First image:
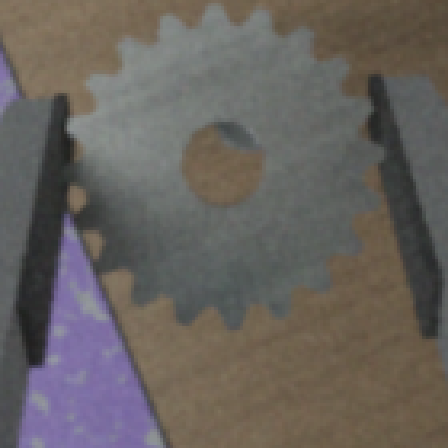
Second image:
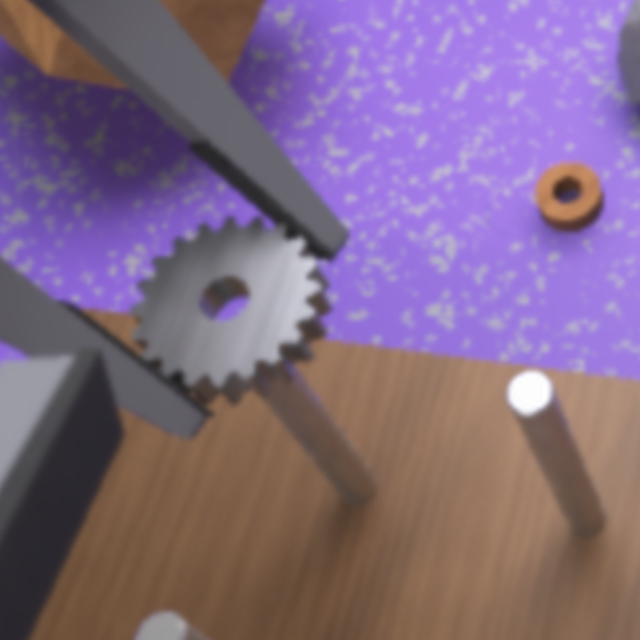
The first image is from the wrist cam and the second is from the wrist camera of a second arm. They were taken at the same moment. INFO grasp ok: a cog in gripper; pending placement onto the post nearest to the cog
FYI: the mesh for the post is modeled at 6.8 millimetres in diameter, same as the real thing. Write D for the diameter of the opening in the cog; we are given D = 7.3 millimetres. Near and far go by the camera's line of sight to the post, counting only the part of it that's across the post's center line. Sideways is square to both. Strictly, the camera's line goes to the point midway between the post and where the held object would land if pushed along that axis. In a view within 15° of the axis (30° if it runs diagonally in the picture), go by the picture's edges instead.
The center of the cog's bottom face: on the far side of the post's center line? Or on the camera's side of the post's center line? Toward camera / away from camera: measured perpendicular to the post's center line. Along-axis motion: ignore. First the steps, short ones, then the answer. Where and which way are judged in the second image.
Leading end at (240, 319), post at (257, 356)
Gap along the axis ≈ 3.3 mm
Pushed straight on, it lands at (248, 329)
Its miss has a component of 27.5 px away from the camera
Scale that way ≈ 5.72 px/mm
Offset = 27.5 / 5.72 = 4.8 mm
Answer: far side
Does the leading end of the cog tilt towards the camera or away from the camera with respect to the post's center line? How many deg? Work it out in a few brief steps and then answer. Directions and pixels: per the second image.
If it were straight, the cog would be seen about 33° from end-on
It's seen about 33° from end-on
Its rear end leans 33 - 33 = 0°
Answer: 0°
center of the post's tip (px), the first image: (249, 116)
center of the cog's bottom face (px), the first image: (223, 162)
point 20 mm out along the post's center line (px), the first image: (256, 109)
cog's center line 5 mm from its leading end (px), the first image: (223, 163)
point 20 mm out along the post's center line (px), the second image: (210, 295)
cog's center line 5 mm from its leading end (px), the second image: (229, 304)
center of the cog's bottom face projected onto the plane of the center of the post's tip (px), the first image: (223, 162)
